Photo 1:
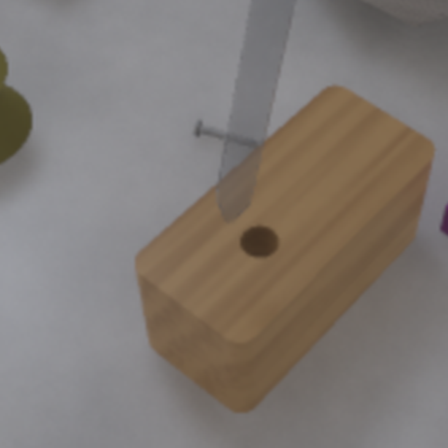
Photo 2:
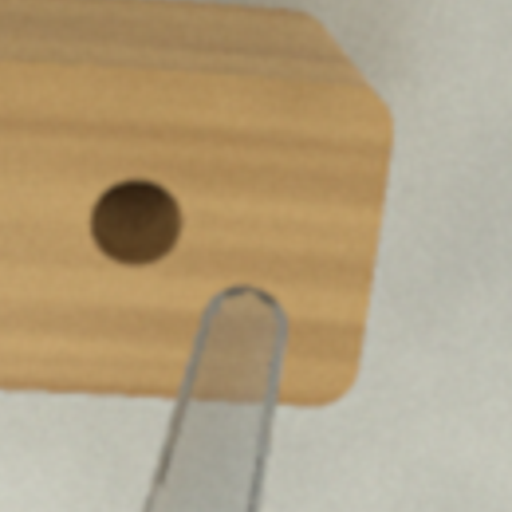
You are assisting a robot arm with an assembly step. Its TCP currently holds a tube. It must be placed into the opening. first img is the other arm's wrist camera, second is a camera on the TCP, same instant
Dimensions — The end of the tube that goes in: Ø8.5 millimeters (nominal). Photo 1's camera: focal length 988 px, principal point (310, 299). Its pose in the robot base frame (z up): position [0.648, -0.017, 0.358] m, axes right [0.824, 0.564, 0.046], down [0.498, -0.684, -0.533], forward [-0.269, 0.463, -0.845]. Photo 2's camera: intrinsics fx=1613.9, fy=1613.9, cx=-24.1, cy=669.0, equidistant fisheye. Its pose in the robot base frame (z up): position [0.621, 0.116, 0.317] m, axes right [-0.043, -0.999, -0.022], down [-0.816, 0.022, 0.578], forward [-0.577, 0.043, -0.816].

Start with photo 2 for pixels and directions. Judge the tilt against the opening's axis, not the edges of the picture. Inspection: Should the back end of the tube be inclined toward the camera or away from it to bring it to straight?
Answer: The back end should be inclined 6° away from the camera.
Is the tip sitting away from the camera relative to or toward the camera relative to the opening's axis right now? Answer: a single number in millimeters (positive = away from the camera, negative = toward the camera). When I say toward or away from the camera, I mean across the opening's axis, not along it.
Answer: 4.4
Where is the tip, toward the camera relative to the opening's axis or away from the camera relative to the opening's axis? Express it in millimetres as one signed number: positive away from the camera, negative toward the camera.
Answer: 4.4
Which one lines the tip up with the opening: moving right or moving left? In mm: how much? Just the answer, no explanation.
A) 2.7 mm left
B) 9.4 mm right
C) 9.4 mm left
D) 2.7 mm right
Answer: C
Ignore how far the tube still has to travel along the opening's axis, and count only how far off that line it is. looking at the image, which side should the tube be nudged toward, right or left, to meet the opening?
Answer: left
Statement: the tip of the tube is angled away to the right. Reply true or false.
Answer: true
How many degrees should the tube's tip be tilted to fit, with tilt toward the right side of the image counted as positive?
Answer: -10°
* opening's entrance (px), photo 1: (259, 241)
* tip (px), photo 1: (228, 220)
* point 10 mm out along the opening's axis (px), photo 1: (259, 218)
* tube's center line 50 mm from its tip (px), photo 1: (263, 49)
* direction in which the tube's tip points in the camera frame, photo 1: [-0.20, 0.63, 0.75]
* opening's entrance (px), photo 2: (136, 222)
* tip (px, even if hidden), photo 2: (249, 301)
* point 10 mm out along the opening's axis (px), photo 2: (142, 254)
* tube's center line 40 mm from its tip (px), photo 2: (212, 466)
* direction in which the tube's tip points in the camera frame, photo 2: [0.22, -0.53, 0.82]
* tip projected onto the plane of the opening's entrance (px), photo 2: (228, 237)
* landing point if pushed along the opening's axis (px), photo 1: (230, 264)
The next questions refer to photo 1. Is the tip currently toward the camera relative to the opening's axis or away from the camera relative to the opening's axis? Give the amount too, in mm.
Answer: toward, 7.0 mm
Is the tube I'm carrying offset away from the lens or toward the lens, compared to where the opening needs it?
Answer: It's offset toward the lens.
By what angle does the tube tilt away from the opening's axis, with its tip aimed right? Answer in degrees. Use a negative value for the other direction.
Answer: -9
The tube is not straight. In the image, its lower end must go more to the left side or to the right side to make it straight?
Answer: right
